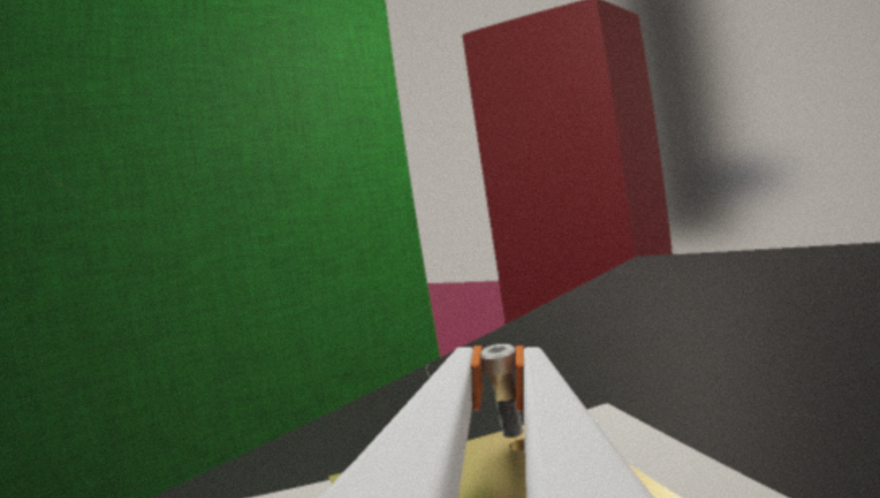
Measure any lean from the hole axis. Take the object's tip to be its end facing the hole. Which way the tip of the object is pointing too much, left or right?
It points too much to the right.

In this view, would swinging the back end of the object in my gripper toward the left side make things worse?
Yes

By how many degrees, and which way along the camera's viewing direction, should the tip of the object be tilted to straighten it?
4° toward the camera

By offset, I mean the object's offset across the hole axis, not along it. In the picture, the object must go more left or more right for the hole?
More right

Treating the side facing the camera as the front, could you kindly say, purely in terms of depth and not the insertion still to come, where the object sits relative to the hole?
Behind it
